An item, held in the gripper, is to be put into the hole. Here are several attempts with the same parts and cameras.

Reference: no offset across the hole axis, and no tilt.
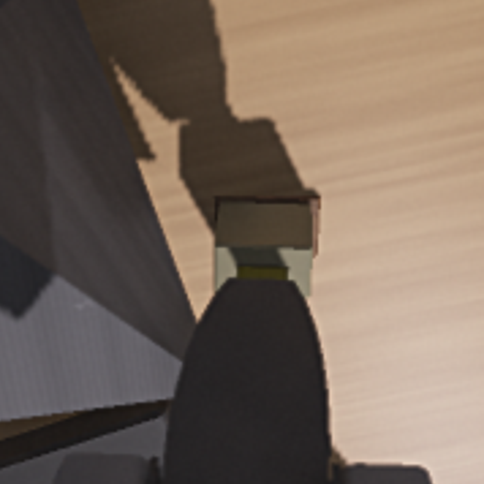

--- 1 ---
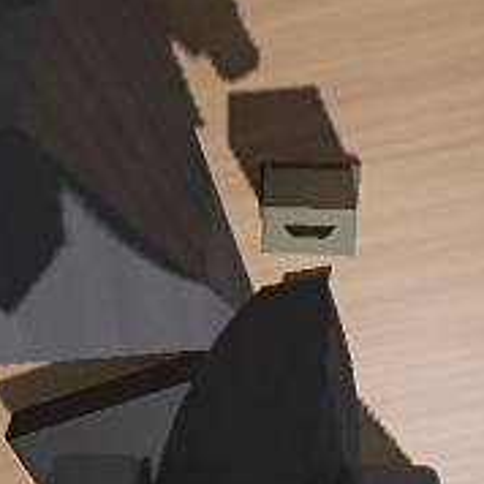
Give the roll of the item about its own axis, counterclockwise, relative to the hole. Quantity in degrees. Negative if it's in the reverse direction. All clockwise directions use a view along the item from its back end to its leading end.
19

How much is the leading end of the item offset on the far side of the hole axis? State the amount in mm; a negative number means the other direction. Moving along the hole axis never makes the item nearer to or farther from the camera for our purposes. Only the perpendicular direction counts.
2.2
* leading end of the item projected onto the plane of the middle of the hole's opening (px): (308, 243)
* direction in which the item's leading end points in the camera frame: [0.16, -0.42, 0.89]

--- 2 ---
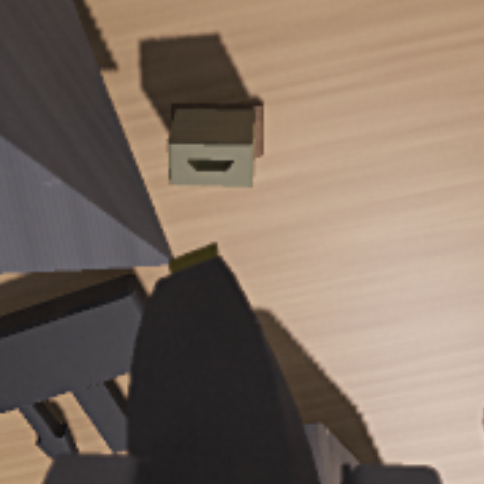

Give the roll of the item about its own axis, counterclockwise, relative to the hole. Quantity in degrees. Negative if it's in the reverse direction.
20

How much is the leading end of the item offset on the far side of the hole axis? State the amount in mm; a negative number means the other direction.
0.1
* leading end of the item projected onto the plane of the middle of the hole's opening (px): (210, 166)
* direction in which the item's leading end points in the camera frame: [-0.18, -0.48, 0.86]

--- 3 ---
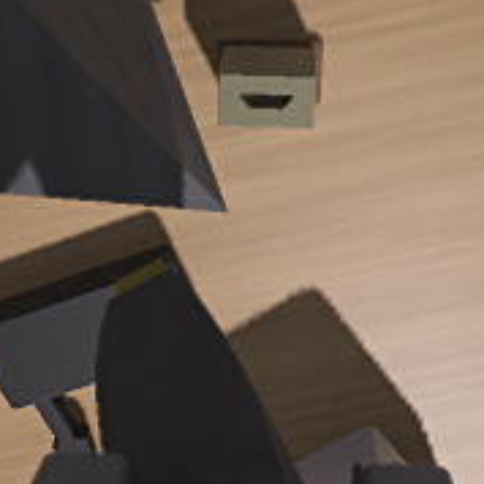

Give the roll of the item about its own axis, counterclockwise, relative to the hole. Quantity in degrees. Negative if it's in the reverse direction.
23

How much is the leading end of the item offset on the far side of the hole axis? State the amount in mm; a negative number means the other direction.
24.6
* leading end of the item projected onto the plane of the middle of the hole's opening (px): (157, 218)
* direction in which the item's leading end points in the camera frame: [-0.33, -0.43, 0.84]

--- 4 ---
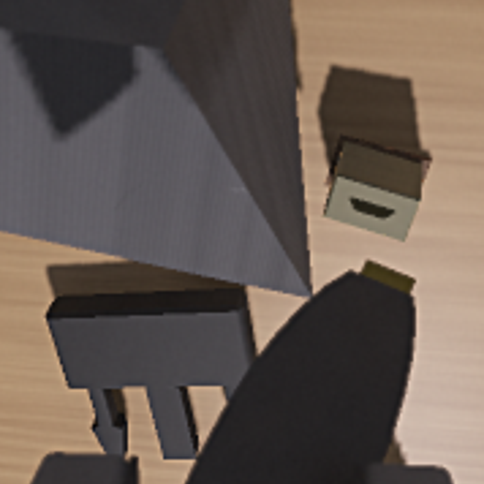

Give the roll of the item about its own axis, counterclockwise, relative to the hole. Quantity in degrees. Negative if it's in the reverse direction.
2

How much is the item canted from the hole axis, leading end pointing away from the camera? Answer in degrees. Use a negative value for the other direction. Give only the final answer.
-2

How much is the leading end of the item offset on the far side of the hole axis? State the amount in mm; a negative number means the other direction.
-2.4
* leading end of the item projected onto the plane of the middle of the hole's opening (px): (397, 200)
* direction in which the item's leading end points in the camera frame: [0.39, -0.43, 0.81]

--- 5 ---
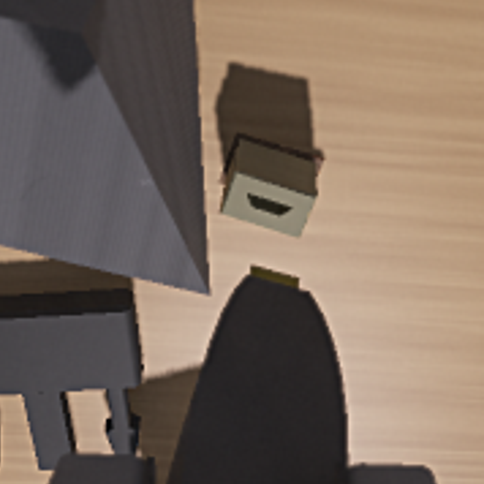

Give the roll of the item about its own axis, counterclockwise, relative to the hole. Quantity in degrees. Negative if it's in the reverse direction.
3

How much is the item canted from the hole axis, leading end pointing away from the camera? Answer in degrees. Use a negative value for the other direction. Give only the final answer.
0

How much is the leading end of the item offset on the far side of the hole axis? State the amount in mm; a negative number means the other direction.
1.0
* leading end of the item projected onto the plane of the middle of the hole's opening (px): (276, 211)
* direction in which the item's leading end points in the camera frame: [0.06, -0.41, 0.91]
